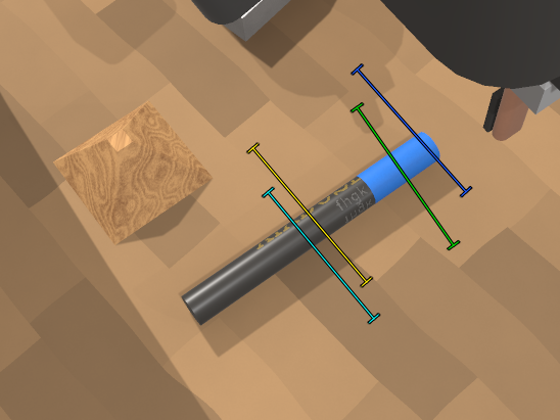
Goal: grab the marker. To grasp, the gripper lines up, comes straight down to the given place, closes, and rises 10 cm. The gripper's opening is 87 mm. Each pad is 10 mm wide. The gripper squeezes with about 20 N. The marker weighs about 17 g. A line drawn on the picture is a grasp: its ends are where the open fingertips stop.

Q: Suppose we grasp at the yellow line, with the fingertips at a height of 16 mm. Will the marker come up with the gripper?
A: No
